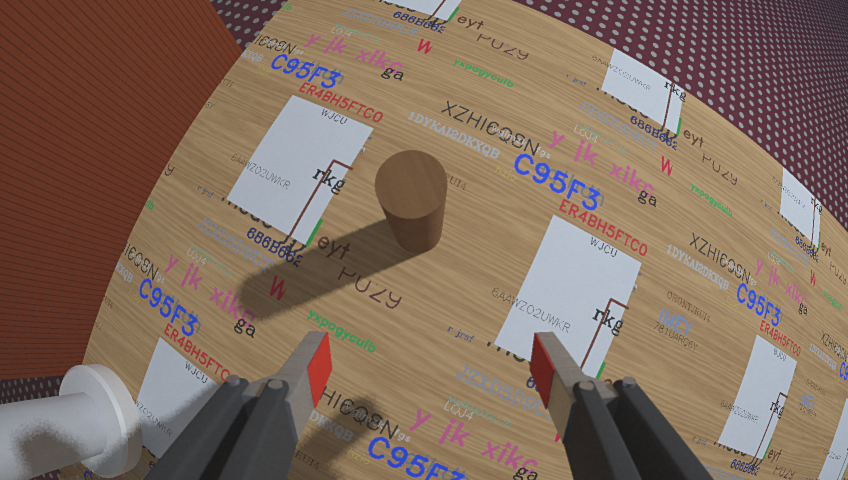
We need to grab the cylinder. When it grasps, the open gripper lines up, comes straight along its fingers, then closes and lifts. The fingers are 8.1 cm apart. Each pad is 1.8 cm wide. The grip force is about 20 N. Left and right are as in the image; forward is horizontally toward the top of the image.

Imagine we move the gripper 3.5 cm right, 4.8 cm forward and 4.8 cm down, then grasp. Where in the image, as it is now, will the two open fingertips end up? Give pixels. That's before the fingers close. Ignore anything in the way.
(421, 253) and (567, 253)

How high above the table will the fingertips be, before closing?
2.0 cm

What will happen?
A finger hits the cylinder on the way in.

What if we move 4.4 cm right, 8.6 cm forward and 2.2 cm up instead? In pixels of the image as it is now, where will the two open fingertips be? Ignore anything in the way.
(440, 123) and (632, 134)

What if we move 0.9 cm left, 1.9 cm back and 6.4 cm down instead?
(343, 373) and (486, 375)

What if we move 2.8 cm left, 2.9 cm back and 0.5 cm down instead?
(273, 410) and (462, 421)

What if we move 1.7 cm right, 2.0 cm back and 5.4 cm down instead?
(387, 380) and (535, 377)

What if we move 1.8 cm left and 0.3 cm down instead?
(292, 347) and (487, 352)

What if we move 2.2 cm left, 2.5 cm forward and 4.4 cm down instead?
(312, 295) and (466, 297)

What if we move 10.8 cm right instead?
(593, 346) and (729, 329)
